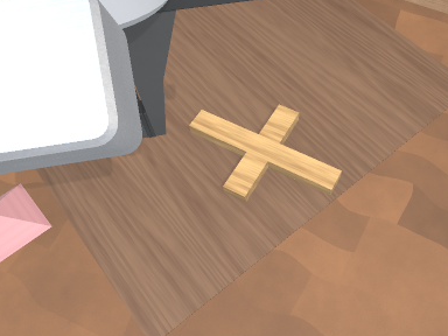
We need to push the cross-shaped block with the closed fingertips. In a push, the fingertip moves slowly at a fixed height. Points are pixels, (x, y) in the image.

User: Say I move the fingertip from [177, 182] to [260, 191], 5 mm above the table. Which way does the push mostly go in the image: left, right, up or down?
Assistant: right

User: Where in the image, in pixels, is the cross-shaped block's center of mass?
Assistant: [263, 150]

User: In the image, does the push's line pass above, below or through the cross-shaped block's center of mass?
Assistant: Below it

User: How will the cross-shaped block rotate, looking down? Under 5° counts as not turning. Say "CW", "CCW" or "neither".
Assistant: CCW
